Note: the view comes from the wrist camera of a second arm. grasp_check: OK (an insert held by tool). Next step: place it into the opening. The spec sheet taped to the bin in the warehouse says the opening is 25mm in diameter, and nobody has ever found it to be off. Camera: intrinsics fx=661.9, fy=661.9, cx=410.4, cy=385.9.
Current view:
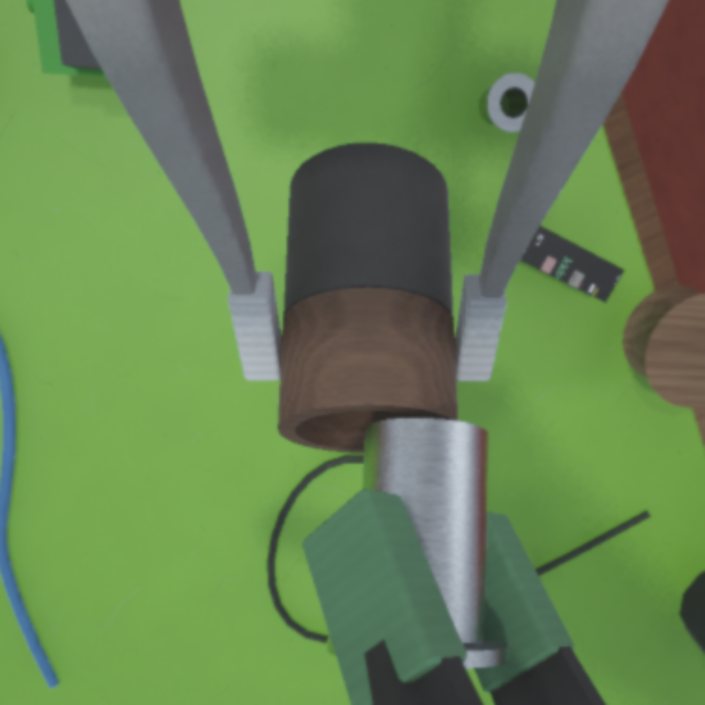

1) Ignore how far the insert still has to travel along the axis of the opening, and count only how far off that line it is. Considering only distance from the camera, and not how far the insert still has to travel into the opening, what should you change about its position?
Move it farther from the camera

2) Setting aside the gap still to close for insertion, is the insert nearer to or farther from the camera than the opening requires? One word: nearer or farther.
nearer

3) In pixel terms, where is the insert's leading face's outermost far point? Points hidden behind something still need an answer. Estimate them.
[425, 443]

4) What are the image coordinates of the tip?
[427, 432]

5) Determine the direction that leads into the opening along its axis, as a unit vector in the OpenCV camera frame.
[-0.02, -0.94, 0.33]

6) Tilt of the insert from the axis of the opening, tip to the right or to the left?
right

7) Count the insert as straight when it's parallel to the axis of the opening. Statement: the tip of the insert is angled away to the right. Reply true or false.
true

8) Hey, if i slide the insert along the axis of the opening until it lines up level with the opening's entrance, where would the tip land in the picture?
[426, 418]

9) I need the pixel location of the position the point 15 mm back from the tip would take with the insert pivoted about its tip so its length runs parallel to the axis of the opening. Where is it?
[429, 527]

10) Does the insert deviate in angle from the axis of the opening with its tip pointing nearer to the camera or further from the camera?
nearer

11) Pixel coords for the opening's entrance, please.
[368, 432]

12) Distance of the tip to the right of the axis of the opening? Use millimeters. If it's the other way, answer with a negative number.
9.7

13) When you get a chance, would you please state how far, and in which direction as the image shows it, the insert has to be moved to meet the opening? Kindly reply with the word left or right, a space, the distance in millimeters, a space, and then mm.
left 9.7 mm

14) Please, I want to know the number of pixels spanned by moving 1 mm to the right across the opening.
5.8
